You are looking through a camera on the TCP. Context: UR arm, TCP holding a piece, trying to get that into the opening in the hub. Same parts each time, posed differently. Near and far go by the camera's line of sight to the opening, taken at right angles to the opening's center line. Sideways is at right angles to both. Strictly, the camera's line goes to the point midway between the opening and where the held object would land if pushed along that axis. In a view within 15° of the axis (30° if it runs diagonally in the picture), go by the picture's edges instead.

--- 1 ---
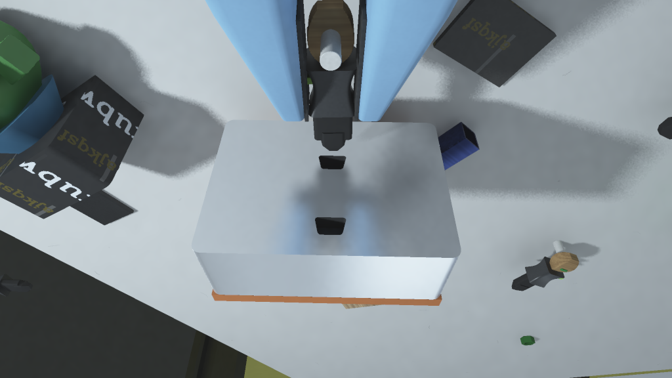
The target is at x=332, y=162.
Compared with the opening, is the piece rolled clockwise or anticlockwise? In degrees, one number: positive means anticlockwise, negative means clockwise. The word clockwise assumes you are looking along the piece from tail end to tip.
1

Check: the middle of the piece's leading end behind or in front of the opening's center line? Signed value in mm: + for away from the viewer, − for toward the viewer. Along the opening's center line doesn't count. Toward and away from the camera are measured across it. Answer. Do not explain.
2.8

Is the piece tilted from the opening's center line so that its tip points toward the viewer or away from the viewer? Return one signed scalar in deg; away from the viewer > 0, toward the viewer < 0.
-1

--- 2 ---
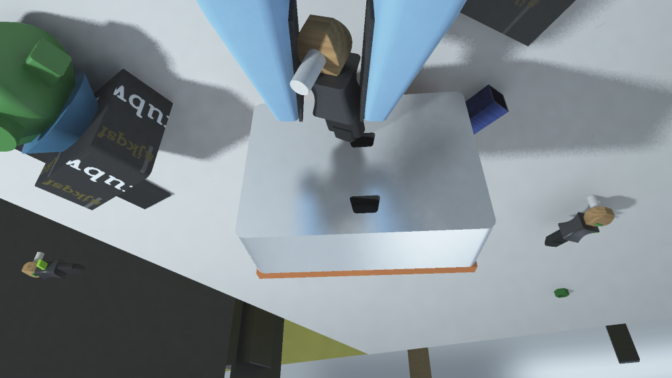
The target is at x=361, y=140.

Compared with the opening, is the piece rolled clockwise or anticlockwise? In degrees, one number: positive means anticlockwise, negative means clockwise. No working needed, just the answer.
-25

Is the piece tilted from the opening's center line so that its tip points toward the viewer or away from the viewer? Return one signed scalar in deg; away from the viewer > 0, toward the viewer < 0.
6

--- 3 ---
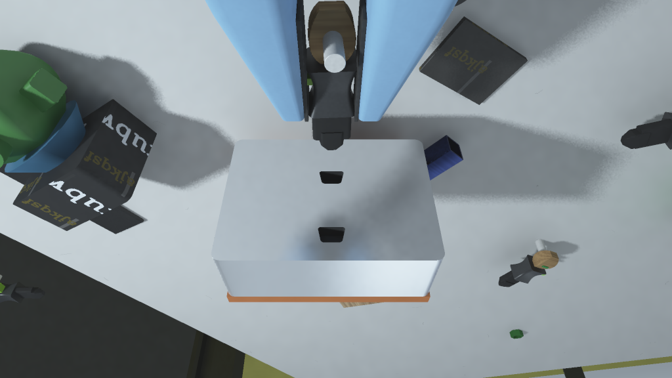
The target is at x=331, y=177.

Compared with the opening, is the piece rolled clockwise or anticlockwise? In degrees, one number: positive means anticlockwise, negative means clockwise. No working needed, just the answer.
3

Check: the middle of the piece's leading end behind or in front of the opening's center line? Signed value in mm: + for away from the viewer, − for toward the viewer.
-3.8

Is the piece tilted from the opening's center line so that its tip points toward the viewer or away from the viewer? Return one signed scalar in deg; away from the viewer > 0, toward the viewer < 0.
0

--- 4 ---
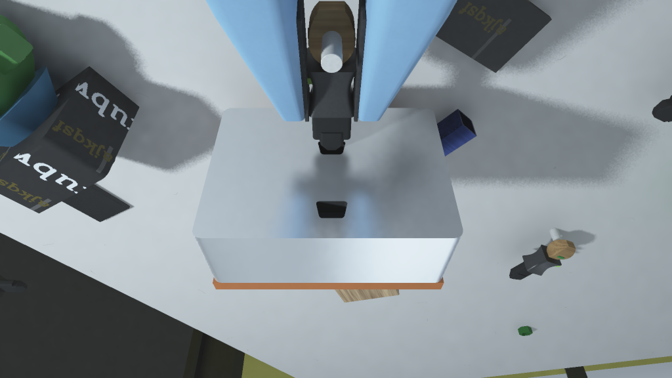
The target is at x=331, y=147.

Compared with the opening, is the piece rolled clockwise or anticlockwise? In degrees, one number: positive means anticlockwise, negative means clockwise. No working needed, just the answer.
0

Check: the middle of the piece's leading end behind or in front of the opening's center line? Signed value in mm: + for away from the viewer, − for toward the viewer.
0.0

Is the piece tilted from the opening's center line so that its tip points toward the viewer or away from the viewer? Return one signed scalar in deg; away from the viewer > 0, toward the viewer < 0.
0

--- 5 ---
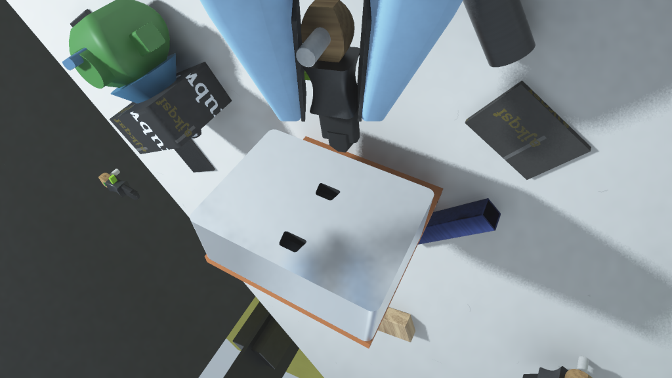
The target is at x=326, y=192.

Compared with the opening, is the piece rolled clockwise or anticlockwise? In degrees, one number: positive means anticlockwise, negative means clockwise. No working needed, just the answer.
7

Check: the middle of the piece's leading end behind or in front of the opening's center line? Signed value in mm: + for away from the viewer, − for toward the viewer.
-2.7

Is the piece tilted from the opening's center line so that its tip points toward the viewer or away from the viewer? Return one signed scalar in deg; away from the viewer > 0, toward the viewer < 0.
-4

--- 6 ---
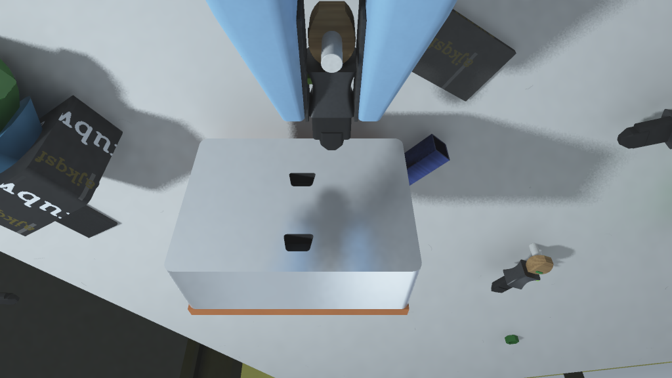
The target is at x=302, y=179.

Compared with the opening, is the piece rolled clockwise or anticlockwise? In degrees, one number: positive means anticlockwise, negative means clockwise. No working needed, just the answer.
0

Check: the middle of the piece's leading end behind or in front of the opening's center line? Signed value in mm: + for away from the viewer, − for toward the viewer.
3.5

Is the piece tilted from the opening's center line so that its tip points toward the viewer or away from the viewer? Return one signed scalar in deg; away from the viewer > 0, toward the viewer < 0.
0

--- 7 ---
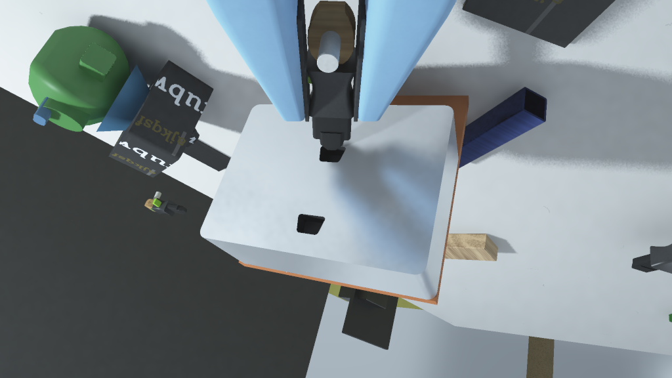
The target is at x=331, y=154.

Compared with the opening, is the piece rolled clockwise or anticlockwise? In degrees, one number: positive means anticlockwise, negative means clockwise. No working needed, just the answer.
13

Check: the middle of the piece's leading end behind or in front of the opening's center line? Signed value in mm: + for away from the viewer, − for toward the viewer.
1.4

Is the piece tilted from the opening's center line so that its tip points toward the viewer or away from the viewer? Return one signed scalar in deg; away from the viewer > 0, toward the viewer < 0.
-2

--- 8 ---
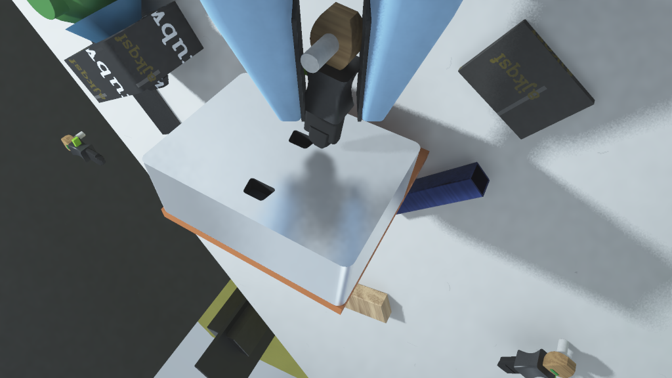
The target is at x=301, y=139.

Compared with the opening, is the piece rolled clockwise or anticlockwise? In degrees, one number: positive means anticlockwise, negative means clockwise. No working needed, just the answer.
0

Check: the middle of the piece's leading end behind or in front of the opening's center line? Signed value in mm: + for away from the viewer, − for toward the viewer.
-3.7

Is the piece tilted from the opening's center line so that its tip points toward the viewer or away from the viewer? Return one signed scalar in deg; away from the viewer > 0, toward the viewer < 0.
3
